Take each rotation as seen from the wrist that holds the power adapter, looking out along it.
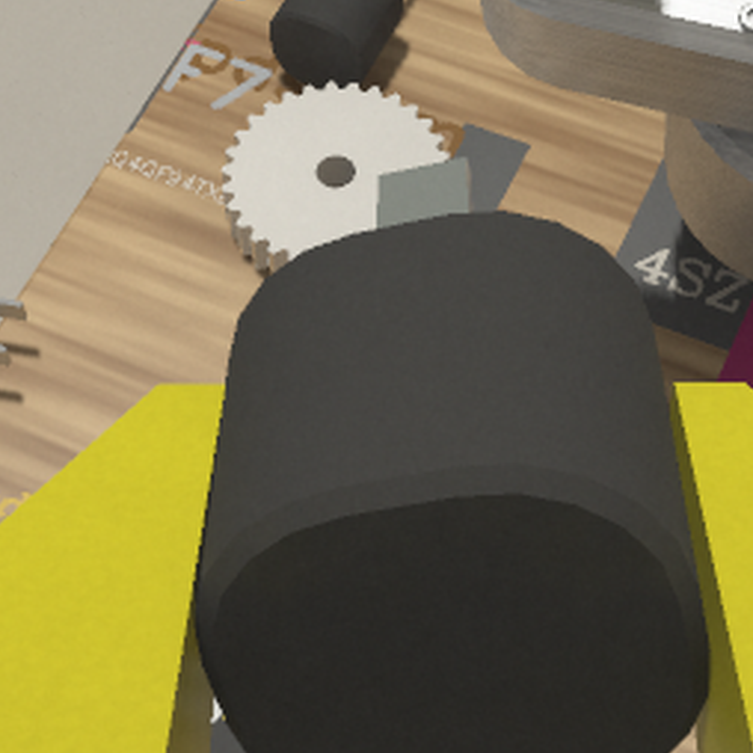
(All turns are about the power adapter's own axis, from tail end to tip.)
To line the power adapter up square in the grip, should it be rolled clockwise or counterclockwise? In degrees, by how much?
12.8 degrees clockwise
